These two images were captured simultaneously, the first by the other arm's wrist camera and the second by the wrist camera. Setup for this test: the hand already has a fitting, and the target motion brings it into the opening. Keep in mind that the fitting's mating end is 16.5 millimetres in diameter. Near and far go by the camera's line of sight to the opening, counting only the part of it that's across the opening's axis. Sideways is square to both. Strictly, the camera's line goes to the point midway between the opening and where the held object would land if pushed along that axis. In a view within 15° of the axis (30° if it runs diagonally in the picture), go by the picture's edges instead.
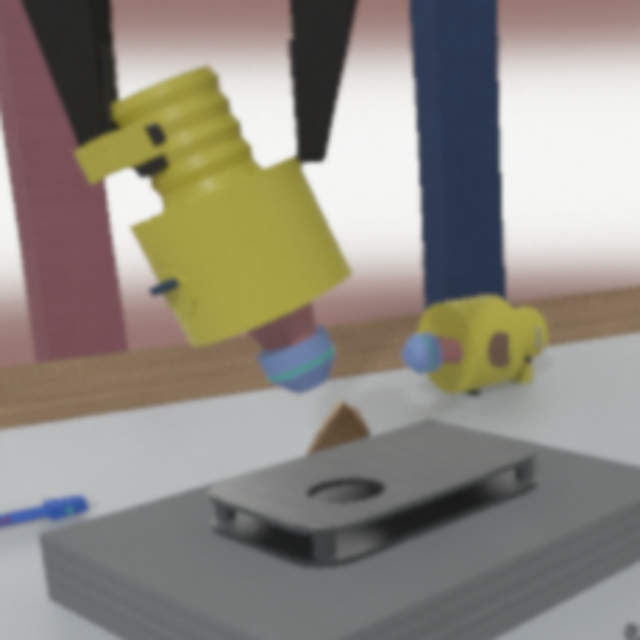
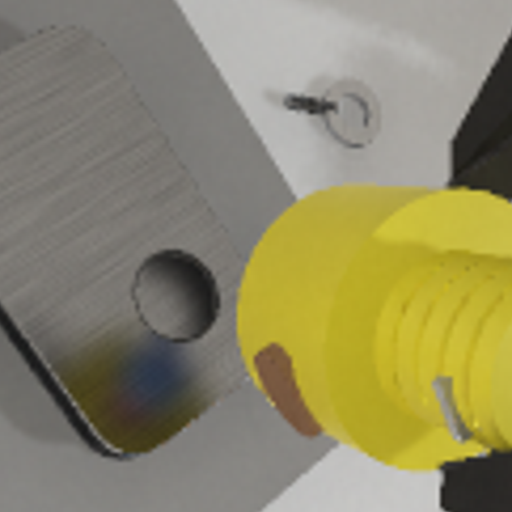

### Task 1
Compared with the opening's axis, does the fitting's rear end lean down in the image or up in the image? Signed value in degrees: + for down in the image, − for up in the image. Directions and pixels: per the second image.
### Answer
+17.8

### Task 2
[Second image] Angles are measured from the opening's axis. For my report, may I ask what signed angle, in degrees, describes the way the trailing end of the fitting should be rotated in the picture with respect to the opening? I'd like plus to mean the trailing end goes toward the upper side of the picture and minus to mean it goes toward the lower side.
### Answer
+17.8°

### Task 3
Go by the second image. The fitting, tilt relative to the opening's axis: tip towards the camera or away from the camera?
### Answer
Away

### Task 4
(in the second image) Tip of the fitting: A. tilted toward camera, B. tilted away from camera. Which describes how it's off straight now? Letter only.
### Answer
B

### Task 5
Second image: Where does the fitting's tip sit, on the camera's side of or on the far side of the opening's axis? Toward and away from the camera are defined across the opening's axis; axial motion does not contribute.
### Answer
Far side

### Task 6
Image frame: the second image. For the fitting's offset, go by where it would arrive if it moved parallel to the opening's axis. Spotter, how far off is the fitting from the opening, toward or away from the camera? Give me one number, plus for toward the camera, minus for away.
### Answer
-5.2 mm
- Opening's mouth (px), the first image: [346, 490]
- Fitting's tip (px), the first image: [312, 385]
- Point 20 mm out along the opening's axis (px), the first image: [340, 412]
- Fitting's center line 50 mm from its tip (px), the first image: [209, 180]
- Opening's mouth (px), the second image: [177, 296]
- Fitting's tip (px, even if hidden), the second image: [288, 294]
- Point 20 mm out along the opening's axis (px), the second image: [217, 269]
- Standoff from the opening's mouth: 29.3 mm
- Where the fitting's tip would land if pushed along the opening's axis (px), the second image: [220, 329]
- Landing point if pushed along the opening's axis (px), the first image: [322, 505]
